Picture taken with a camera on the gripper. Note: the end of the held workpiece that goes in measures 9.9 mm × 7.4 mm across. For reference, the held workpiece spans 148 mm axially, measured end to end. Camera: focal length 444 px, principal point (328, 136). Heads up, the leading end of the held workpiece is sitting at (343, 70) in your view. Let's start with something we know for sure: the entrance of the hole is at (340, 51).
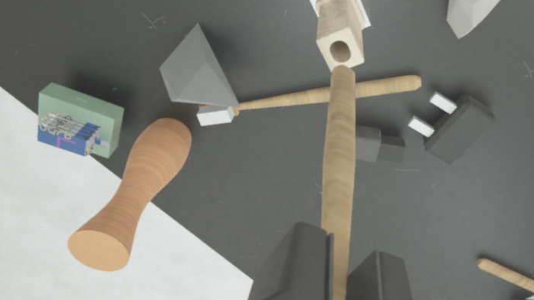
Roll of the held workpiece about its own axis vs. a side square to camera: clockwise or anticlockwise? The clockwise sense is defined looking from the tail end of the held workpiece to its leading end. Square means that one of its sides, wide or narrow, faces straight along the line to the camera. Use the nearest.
Clockwise
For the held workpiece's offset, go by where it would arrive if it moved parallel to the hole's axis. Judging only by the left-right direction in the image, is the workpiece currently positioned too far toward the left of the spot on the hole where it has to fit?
No
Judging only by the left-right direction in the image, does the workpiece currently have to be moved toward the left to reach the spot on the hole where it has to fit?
Yes
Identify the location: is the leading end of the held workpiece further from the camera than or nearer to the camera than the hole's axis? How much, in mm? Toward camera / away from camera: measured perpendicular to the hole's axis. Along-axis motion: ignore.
Further, 2.6 mm
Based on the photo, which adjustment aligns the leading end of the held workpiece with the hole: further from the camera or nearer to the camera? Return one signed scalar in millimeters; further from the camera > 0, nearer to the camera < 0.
-2.6
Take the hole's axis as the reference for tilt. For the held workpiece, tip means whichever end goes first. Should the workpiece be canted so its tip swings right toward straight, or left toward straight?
Left
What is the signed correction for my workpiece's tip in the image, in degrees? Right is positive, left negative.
-2°
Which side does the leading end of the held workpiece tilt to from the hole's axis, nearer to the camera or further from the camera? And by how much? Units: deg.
Further, 4°
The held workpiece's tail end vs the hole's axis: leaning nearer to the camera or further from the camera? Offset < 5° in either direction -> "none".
none
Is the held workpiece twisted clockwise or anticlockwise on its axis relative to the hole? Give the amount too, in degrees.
Anticlockwise, 37°
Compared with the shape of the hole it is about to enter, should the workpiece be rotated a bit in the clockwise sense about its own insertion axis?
Yes
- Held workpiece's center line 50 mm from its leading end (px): (340, 142)
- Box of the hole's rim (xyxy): [329, 40, 351, 62]
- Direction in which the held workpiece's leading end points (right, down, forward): [0.05, -0.59, 0.81]
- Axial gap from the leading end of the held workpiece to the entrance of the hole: 10.7 mm
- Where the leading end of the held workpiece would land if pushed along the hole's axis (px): (343, 57)
